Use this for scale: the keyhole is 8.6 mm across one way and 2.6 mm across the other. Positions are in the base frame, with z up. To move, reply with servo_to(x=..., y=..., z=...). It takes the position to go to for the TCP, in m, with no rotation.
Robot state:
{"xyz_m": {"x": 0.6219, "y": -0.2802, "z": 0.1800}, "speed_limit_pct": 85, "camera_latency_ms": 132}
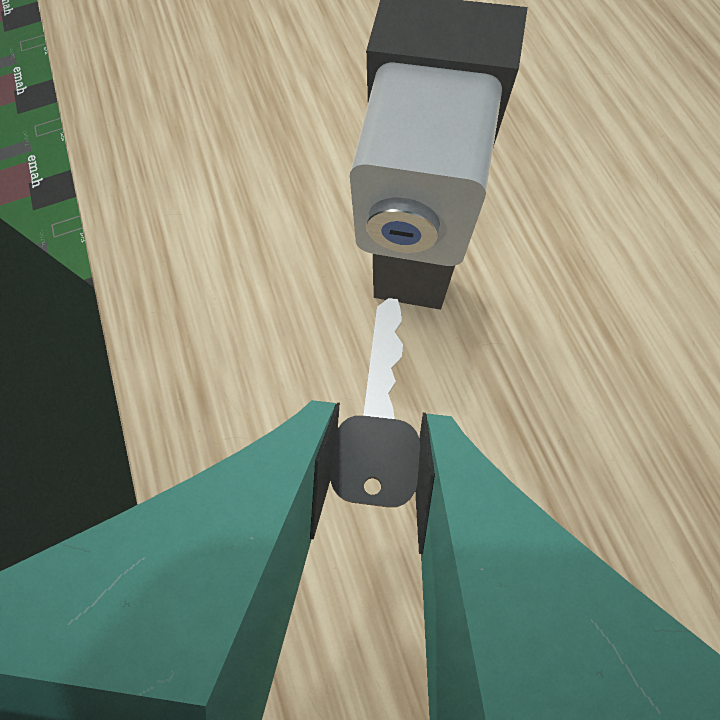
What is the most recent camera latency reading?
132 ms
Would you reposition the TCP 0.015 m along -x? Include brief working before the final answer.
Now at {"x": 0.6219, "y": -0.2802, "z": 0.1800}
Move by {"x": -0.0150, "y": 0.0000, "z": 0.0000}
x: 0.6219 - 0.0150 = 0.6069
y: -0.2802 + 0.0000 = -0.2802
z: 0.1800 + 0.0000 = 0.1800
Answer: servo_to(x=0.6069, y=-0.2802, z=0.1800)
